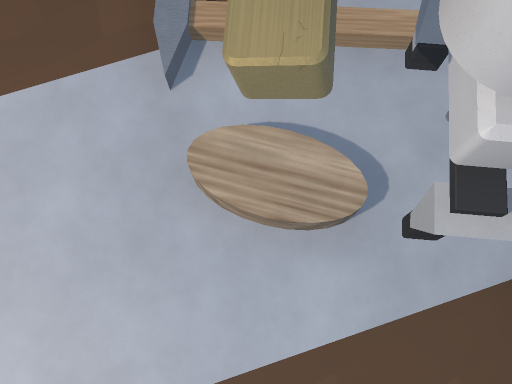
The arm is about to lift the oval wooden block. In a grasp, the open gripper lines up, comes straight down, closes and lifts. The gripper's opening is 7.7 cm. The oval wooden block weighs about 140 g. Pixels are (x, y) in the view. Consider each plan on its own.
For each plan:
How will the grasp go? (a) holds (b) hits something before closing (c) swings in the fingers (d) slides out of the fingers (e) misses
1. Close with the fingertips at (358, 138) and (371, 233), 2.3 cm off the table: d
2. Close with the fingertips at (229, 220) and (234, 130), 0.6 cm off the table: a
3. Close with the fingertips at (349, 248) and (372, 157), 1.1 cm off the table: d
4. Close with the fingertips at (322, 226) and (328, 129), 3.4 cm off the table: e
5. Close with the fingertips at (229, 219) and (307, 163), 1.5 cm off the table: b
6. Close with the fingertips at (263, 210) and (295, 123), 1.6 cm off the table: b
